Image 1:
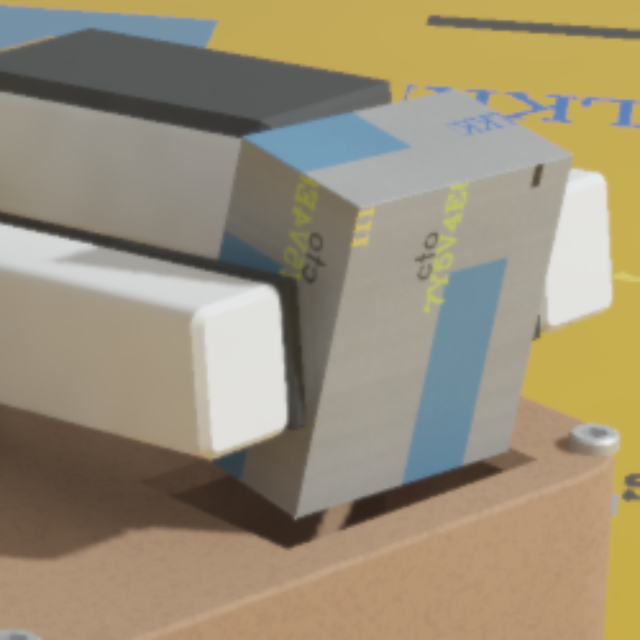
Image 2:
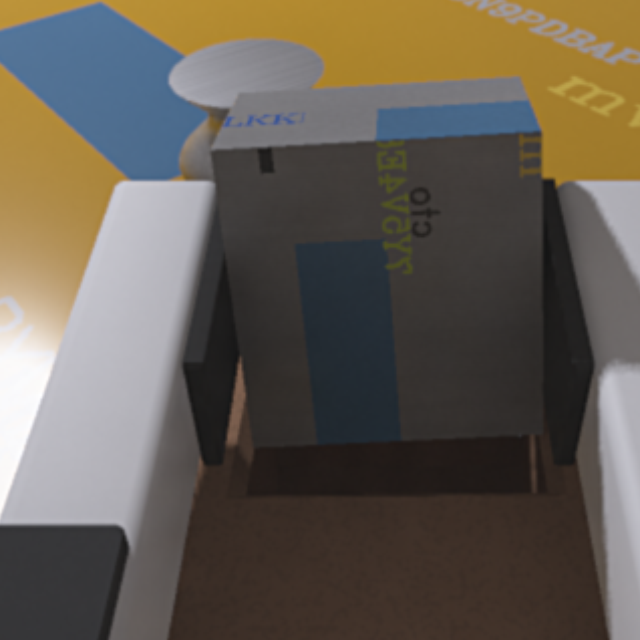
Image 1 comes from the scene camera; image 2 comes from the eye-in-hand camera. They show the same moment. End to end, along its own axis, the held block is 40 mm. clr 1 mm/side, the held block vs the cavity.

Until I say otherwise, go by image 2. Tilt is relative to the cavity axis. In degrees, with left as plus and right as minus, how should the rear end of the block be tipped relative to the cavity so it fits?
-2°

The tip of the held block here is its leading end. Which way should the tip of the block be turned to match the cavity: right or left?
Left

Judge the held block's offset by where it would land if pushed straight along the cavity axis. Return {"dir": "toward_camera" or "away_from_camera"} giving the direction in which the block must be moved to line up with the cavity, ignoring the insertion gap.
{"dir": "toward_camera"}

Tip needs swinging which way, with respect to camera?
Away from the camera.
